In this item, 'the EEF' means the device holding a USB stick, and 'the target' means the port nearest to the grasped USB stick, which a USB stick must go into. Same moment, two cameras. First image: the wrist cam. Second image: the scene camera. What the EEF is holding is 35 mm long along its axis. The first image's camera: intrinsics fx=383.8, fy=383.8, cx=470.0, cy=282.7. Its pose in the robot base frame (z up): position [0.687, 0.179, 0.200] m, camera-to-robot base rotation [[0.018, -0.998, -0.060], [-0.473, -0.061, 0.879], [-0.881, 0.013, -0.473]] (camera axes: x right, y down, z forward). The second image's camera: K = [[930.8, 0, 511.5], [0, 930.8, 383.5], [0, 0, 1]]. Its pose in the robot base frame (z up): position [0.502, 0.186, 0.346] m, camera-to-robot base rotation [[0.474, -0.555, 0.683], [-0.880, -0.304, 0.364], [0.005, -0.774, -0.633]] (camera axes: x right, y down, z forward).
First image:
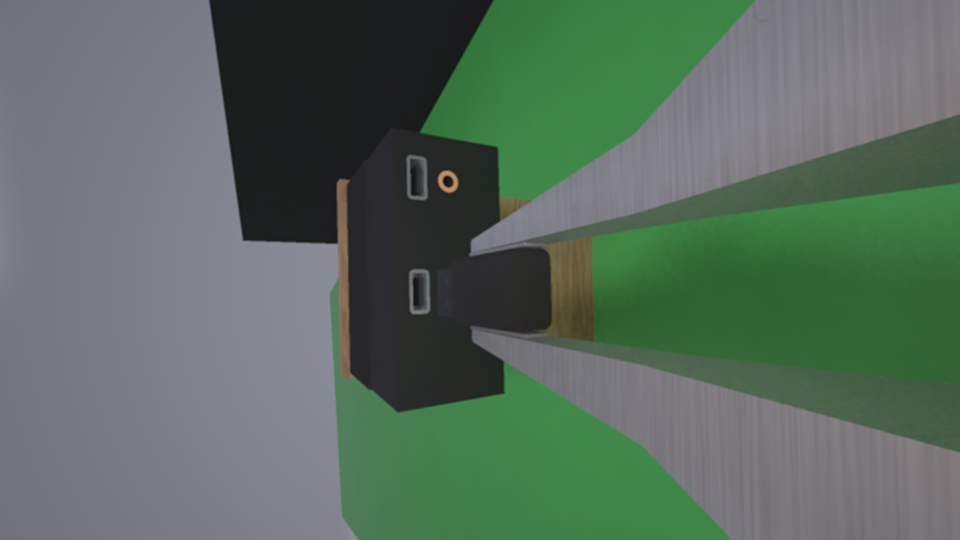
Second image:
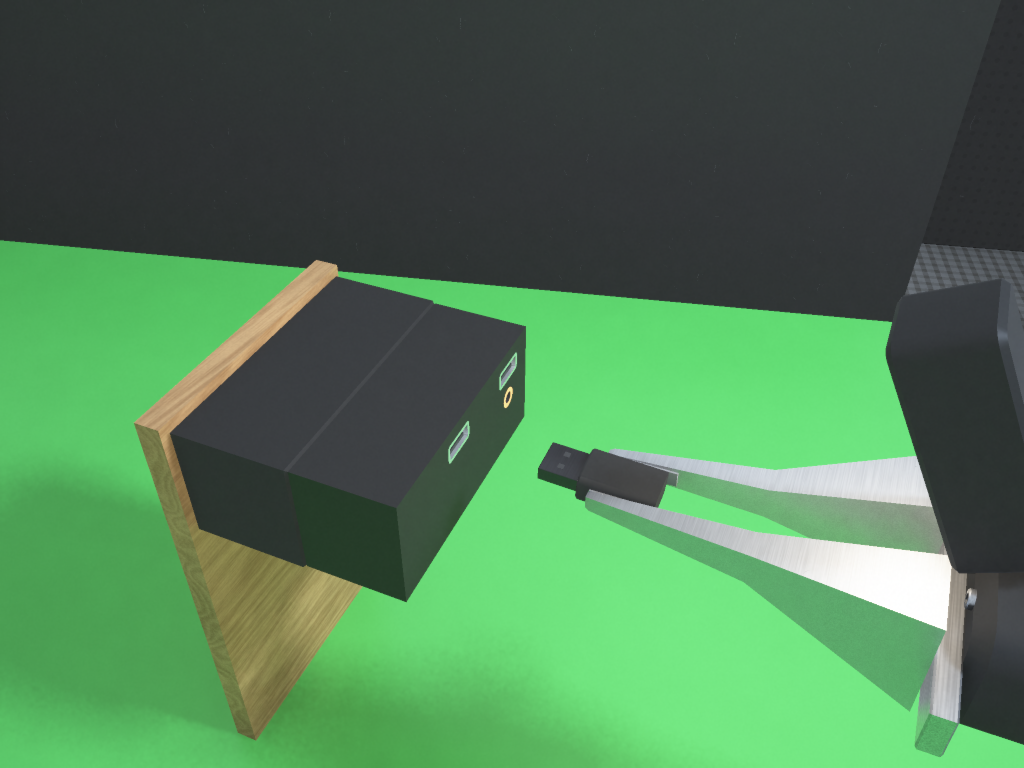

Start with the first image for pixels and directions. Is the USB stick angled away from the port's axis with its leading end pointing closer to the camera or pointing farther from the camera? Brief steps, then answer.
If it were straight, the USB stick would be seen about 24° from end-on
It's seen about 27° from end-on
Its back end leans 27 - 24 = 3° farther from the camera, so its leading end points closer to the camera
So: Closer

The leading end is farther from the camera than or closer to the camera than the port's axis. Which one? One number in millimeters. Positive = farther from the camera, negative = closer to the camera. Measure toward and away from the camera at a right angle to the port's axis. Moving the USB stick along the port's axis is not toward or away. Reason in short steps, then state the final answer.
The first image: leading end at [444, 292], port at [419, 291]
The second image: leading end at [544, 459], port at [458, 442]
Let g be the gap along the axis, d the offset away from the first image's camera, and s the offset downward in the first image
s ≈ 0.5 mm
In the first image it looks 6.4 mm out along the axis: 0.35 g + 0.94 d = 6.4
In the second image it looks 25.3 mm out along the axis: 0.94 g + 0.24 d - 0.23 s = 25.3
Solving: g = 28.0 mm, d = -3.6 mm
So: -3.6

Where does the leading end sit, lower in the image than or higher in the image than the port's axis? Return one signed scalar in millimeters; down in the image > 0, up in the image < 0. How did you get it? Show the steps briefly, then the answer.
Leading end at [444, 292], port at [419, 291]
Gap along the axis ≈ 27.9 mm
Pushed straight in, it lands at [408, 293]
Its miss has a component of 1.4 px down in the image
Scale that way ≈ 3.08 px/mm
Offset = 1.4 / 3.08 = 0.5 mm
So: 0.5

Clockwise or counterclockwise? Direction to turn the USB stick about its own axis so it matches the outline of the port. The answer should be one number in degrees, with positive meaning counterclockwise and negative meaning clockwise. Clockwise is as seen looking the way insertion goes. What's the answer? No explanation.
1

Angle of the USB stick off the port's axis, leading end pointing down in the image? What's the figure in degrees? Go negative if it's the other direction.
1

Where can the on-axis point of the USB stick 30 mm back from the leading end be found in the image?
[516, 289]

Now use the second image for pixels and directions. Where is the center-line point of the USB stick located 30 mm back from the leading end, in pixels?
[644, 492]

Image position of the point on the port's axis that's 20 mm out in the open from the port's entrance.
[520, 460]

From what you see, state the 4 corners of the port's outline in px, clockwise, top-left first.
[467, 423], [467, 435], [450, 460], [449, 449]

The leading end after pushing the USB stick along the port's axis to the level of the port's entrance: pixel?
[457, 433]
